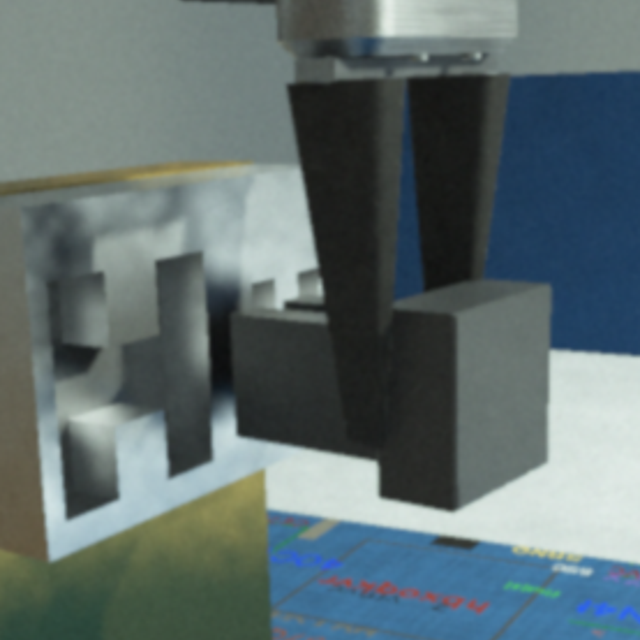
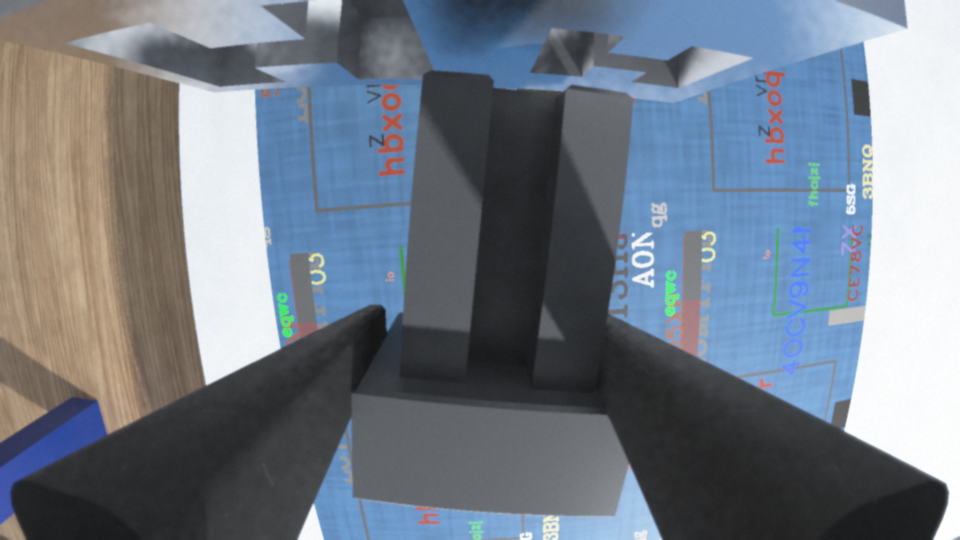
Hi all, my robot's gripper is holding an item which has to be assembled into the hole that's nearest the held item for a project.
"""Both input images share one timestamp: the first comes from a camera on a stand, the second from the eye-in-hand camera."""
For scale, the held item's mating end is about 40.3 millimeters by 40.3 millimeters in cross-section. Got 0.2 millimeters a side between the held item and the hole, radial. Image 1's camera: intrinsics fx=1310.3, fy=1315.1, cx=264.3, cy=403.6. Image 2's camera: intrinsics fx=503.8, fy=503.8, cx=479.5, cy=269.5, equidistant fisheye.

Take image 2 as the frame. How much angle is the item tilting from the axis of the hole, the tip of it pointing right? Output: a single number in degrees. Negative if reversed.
3.1

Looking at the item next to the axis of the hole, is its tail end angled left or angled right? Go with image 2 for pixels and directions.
Left

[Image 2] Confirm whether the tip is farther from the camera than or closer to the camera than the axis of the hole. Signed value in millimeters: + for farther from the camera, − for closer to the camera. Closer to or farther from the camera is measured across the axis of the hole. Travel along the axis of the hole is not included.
1.1

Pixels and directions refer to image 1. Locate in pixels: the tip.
[269, 363]

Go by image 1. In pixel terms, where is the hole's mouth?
[288, 333]

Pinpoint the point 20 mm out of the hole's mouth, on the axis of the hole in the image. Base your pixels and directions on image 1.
[336, 337]

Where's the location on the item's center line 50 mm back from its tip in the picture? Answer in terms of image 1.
[396, 380]

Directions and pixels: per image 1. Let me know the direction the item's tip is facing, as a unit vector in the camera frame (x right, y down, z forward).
[-0.78, -0.12, 0.62]

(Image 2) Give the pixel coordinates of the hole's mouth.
[628, 63]

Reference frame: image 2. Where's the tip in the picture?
[522, 94]

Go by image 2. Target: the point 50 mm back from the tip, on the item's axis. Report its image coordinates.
[500, 309]

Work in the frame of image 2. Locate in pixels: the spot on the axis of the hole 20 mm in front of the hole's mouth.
[626, 150]

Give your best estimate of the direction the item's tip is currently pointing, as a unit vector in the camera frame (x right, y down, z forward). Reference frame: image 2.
[0.10, -0.98, -0.18]

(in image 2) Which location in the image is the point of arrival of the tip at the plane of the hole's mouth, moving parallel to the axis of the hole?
[523, 59]

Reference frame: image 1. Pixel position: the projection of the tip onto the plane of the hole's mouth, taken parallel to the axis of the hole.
[249, 361]

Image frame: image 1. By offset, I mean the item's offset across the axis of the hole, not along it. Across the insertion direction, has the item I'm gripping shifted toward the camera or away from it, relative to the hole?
It has shifted toward the camera.

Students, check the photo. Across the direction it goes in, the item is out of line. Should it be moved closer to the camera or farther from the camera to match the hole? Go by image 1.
Farther
